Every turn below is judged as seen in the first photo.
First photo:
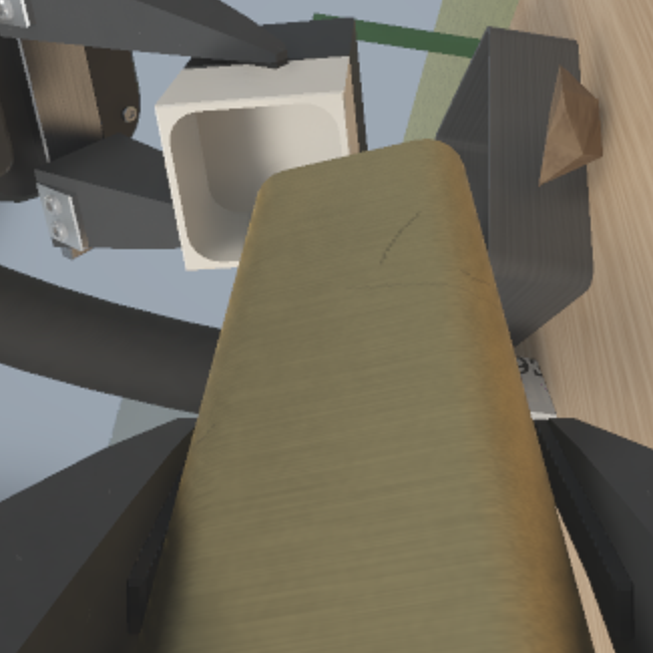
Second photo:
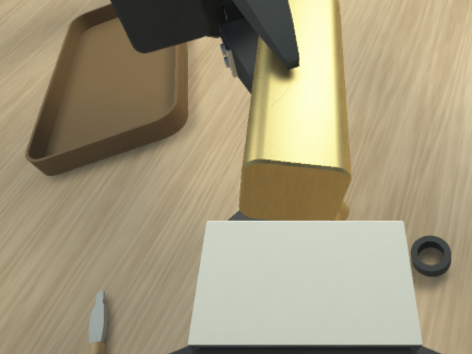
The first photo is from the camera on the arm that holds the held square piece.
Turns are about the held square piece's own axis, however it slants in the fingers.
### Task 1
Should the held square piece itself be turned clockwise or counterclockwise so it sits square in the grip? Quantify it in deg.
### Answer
clockwise, 13.4°
